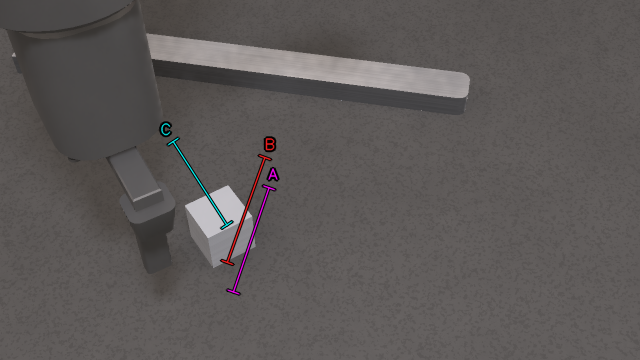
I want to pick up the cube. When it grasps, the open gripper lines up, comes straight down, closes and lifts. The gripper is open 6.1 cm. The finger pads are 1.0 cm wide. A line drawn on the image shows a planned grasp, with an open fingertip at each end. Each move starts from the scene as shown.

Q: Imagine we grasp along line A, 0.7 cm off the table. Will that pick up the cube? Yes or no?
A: No

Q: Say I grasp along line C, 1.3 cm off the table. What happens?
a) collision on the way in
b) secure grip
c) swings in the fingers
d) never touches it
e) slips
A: a
